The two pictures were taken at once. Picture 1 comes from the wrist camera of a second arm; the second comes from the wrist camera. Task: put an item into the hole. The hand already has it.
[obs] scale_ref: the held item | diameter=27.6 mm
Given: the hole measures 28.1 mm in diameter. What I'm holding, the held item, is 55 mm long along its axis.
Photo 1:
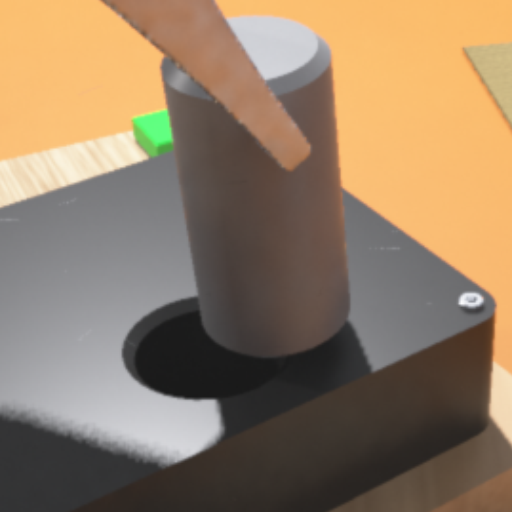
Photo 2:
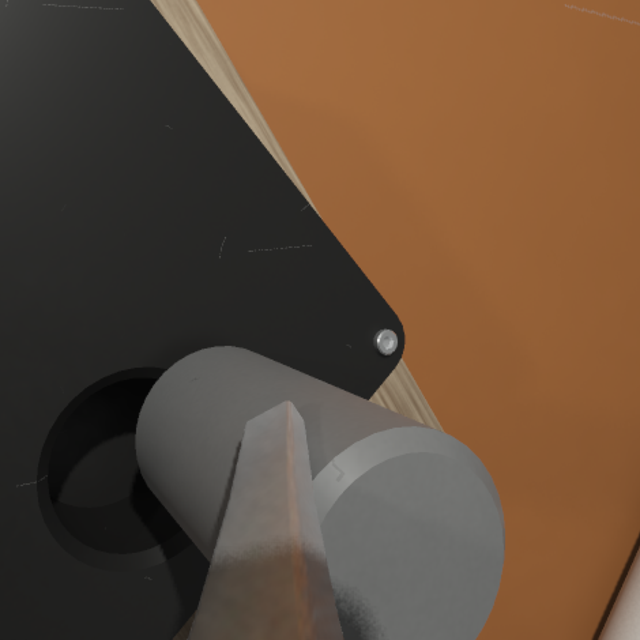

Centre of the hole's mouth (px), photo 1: x=210, y=344
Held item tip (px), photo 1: x=277, y=317
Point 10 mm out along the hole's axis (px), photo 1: x=205, y=300
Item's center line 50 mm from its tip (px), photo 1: x=247, y=74
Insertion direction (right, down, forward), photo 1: [0.00, 0.80, 0.60]
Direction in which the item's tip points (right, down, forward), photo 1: [0.04, 0.78, 0.62]
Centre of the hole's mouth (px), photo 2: x=140, y=468
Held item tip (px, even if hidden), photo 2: x=215, y=428
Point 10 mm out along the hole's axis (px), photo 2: x=160, y=486
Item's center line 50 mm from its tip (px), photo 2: x=383, y=553
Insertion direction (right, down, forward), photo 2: [-0.45, 0.03, 0.89]
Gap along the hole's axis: 3.0 mm
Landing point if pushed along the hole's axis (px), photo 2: x=208, y=424
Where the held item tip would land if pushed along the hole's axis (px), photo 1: x=278, y=329
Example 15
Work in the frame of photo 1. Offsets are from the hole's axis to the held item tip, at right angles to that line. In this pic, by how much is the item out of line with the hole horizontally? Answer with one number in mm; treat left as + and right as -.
-12.7 mm
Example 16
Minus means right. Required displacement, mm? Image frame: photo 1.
12.7 mm
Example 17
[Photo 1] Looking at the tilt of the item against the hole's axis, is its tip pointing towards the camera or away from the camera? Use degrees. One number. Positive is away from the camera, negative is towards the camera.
2
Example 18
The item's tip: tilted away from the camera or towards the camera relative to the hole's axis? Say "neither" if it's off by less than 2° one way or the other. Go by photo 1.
neither
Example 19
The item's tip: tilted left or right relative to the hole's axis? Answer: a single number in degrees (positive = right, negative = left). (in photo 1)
3
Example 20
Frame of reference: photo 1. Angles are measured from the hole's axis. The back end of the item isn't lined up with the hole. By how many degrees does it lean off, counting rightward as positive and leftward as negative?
-3°
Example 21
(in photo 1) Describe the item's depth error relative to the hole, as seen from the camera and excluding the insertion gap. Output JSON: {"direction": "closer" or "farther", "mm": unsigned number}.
{"direction": "farther", "mm": 2.8}
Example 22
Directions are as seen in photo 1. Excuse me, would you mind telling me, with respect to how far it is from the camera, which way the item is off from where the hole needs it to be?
Too far from the camera
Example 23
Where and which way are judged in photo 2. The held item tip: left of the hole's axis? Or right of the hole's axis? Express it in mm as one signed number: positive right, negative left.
11.7
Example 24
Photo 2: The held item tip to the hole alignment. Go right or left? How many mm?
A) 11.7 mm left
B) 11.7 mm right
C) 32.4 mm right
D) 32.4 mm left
A
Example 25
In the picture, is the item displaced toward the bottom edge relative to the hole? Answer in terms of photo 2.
No
